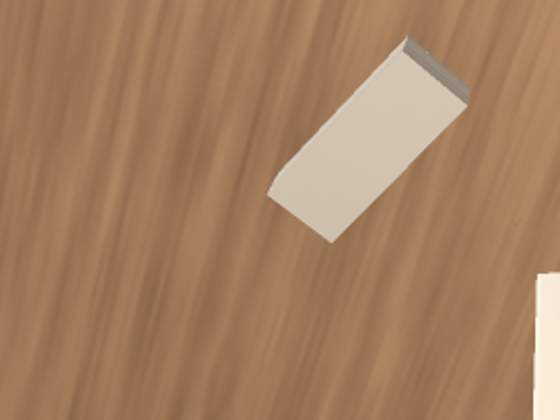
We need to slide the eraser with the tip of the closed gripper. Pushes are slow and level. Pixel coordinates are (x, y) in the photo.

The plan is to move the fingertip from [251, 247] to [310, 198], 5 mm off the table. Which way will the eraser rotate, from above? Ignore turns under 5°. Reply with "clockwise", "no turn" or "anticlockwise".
no turn
